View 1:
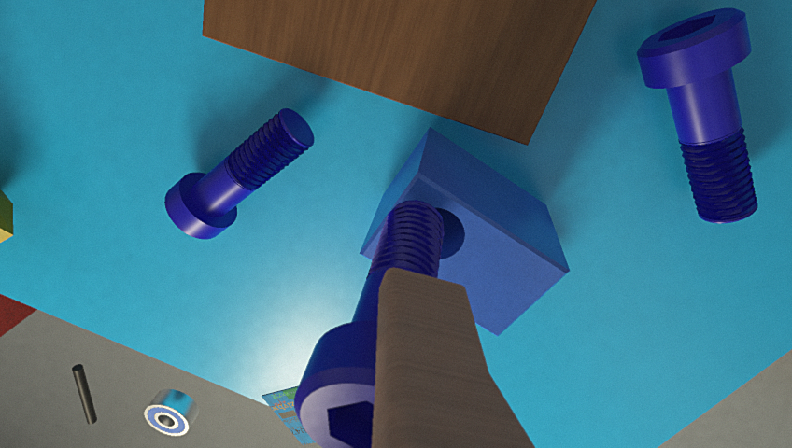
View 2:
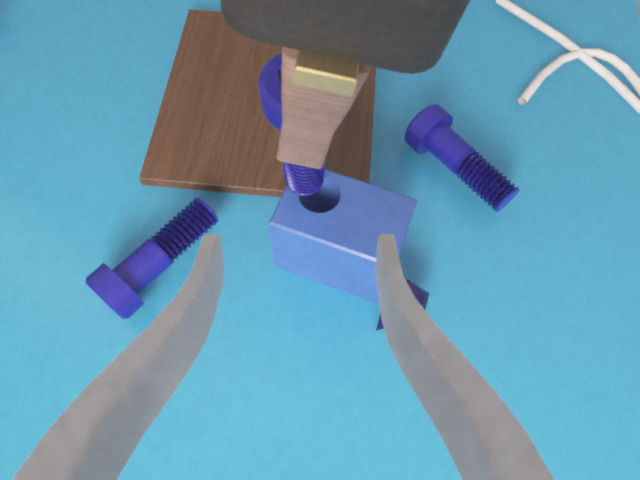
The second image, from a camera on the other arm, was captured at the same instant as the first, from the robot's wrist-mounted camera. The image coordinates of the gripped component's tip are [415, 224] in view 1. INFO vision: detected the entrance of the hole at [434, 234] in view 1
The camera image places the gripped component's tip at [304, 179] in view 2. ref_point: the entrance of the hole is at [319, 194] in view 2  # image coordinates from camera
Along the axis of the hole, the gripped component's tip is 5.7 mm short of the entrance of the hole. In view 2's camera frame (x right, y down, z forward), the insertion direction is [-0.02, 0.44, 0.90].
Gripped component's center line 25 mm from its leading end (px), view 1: [404, 269]
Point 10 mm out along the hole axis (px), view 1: [432, 249]
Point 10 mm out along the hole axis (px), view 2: [319, 183]
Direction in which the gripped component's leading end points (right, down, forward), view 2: [-0.01, 0.38, 0.93]
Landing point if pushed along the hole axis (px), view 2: [304, 185]
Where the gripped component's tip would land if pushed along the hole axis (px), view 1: [417, 216]
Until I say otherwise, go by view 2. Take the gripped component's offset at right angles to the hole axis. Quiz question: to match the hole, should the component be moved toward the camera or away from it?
Toward it
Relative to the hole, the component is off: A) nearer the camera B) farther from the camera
B
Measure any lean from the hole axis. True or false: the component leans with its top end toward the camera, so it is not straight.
True
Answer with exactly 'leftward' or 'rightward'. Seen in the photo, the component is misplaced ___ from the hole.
leftward
